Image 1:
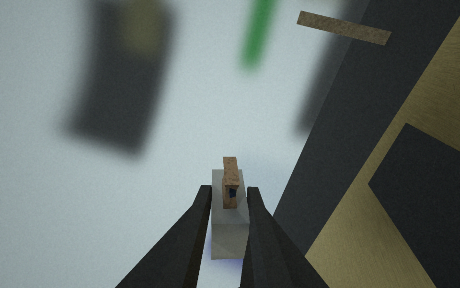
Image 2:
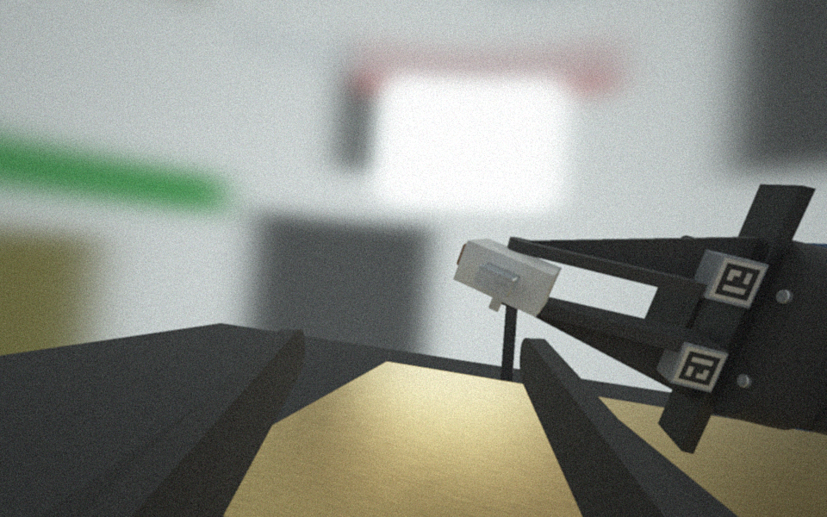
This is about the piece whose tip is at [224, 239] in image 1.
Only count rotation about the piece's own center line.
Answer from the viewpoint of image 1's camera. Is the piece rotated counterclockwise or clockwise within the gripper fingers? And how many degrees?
counterclockwise, 5°

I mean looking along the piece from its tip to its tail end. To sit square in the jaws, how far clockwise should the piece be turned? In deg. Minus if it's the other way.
-5

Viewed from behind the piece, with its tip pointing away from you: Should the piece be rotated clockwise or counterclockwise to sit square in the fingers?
clockwise

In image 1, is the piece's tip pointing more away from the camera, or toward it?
away

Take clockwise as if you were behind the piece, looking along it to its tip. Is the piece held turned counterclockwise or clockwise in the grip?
counterclockwise

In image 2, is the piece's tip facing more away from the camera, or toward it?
toward
